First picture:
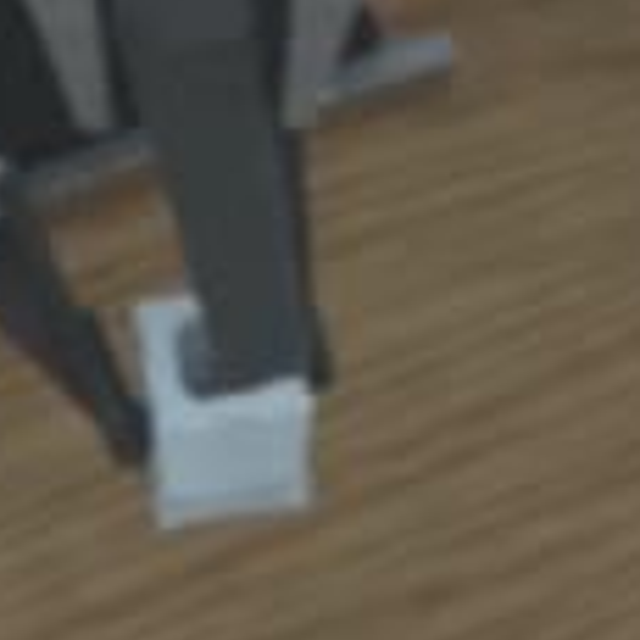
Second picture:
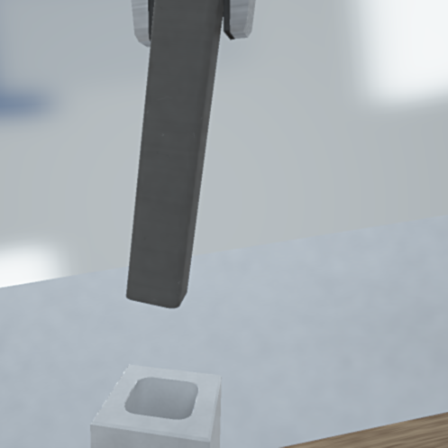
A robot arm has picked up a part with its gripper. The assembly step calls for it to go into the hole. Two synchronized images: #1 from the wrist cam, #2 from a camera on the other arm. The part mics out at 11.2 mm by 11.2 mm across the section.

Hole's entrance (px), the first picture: (222,354)
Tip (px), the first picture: (258,345)
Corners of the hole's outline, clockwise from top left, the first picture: (168,321), (259,308), (276,388), (184,402)
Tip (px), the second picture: (157,293)
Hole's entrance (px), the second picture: (162,395)
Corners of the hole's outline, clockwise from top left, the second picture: (140,374), (200,382), (189,421), (120,411)
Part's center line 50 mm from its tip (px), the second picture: (186,41)
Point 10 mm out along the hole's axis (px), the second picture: (163,346)
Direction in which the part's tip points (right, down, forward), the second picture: [-0.11, 0.97, 0.20]
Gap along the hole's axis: 18 mm
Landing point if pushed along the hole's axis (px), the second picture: (157,373)
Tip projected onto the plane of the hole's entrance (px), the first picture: (254,400)
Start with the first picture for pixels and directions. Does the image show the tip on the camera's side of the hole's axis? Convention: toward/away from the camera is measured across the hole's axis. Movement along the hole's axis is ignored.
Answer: Yes
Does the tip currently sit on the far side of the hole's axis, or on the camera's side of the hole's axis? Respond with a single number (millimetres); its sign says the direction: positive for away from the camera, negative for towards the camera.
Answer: -7
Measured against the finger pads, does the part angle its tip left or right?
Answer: Right
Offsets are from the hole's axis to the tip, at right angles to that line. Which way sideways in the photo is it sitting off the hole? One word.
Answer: right
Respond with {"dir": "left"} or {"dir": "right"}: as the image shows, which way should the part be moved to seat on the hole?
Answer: {"dir": "left"}
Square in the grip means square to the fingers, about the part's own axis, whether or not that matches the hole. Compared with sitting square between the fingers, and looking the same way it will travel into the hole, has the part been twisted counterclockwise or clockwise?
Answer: counterclockwise
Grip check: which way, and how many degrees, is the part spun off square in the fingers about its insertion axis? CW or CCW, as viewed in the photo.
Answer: CCW 7°
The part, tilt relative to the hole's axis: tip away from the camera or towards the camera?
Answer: Towards
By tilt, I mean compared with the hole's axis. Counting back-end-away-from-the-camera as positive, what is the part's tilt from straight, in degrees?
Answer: 2 degrees
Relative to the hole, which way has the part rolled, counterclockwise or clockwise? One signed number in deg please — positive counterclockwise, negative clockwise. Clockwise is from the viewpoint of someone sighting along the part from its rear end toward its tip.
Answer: -2
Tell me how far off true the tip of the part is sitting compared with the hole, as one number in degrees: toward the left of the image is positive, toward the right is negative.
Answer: -8°
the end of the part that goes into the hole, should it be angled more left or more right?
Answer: left
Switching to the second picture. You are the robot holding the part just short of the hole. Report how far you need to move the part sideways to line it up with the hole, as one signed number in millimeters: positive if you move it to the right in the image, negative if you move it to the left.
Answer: +1 mm
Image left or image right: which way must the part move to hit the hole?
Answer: Image right
